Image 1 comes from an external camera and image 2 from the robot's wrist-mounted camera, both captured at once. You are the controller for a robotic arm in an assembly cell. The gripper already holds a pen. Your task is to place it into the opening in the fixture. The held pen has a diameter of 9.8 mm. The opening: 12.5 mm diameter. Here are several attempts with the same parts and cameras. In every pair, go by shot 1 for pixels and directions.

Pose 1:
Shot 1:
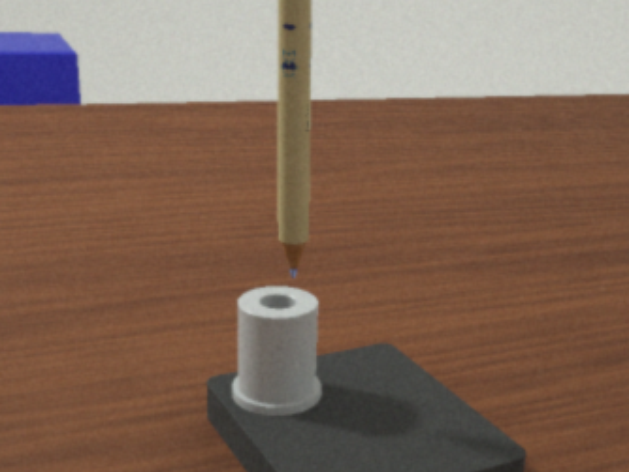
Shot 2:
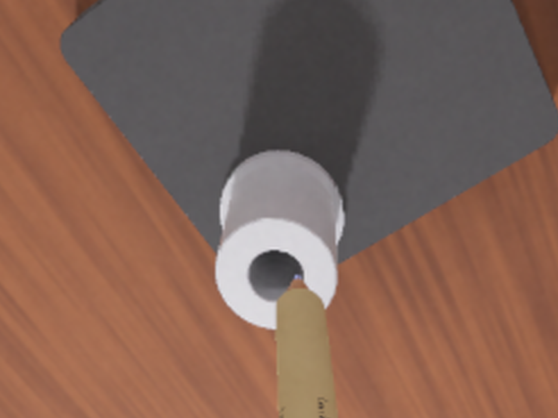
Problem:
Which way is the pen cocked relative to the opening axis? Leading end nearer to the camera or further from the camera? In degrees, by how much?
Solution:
Further, 3°
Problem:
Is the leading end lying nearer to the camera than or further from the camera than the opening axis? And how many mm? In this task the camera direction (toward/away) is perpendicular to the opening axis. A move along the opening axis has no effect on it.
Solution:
Nearer, 5.9 mm
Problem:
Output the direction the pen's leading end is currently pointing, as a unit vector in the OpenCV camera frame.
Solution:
[-0.05, 0.89, 0.45]

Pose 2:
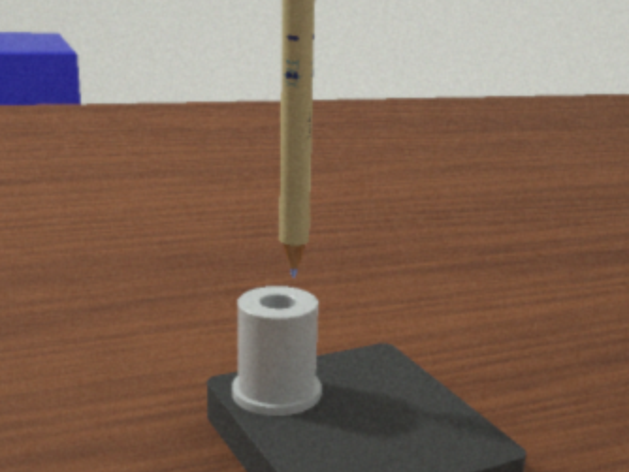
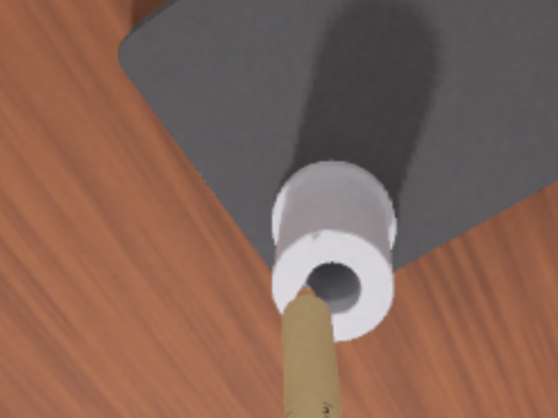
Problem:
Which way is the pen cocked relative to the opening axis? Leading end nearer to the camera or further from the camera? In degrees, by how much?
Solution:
Further, 4°
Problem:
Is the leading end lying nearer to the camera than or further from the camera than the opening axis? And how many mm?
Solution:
Further, 5.2 mm
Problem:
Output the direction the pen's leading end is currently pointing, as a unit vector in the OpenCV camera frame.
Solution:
[-0.06, 0.89, 0.45]
